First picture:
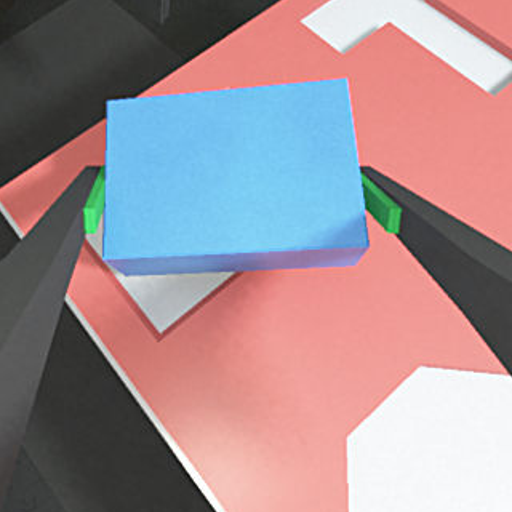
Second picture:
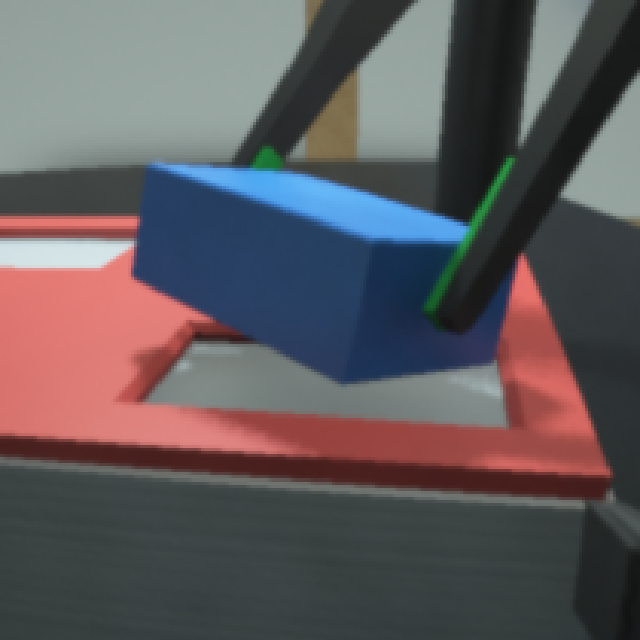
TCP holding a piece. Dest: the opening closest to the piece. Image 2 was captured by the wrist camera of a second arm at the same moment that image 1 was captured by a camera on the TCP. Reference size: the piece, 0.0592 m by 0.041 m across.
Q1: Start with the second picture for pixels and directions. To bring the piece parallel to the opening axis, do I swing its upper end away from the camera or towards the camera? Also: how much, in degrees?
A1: Towards, 1°

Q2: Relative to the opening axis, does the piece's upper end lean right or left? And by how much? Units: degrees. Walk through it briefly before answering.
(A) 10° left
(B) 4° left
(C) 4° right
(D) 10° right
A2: Leading end at (306,320)
20 mm back along its center line: (326,217)
If it were straight, that would be at (307,215)
The difference has a component of 19.2 px right
At about 5.46 px/mm, that's 19.2 / 5.46 = 3.5 mm
Its upper end leans asin(3.5 / 20) = 10° that way, so its leading end points left
Final answer: D

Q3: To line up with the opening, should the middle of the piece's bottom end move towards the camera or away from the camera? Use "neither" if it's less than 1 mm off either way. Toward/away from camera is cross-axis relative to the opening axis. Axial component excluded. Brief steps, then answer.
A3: The second picture: leading end at (306,320), opening at (331,365)
The first picture: leading end at (232,197), opening at (198,199)
Let g be the gap along the axis, d the offset away from the second picture's camera, and s the offset to the right in the second picture
s ≈ -4.8 mm
In the second picture it looks 8.5 mm out along the axis: 0.95 g + 0.32 d = 8.5
In the first picture it looks 0.2 mm out along the axis: 0.44 g - 0.64 d - 0.63 s = 0.2
Solving: g = 6.1 mm, d = 8.6 mm
Final answer: Towards

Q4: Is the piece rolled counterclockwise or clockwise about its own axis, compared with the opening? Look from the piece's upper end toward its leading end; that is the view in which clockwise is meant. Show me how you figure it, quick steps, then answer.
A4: Across its leading end, its midline runs from (212,277) to (422,374)
Matched to the opening, that would run from (159,288) to (456,354)
So it's rolled about 39° clockwise
Final answer: Clockwise
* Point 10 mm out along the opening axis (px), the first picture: (197,182)
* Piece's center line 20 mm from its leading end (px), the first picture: (227,171)
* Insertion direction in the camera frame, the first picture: [0.06, 0.46, 0.88]
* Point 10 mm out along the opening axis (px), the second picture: (332,312)
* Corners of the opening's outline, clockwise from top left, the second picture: (193,323), (497,340), (513,423), (127,398)
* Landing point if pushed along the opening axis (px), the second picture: (305,350)
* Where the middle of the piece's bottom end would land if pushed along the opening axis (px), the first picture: (232,206)
